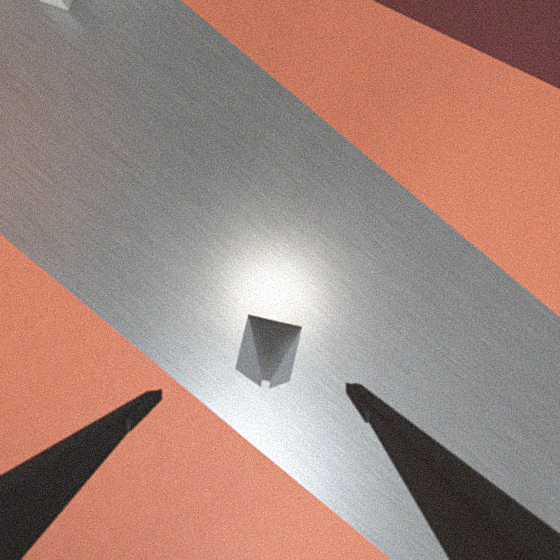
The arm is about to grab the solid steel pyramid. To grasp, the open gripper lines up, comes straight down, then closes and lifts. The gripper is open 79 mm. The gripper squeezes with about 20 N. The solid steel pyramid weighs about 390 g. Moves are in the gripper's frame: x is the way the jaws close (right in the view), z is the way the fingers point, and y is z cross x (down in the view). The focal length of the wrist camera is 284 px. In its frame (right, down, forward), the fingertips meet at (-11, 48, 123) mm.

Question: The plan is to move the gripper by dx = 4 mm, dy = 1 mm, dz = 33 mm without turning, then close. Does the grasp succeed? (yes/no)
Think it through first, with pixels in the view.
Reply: Open fingertips: (194, 372) and (338, 367)
Their height above the table: 55 mm
Way in: clear.
The fingers overlap it by 24 mm from their tips.
Width at the pads: 16 mm
Once gripped, the pads press on it about 20° from head-on.
Weight: about 390 g
Center of mass: (268, 354), 0 mm horizontally from the middle of where it's gripped
The pads can hold that.
Answer: yes
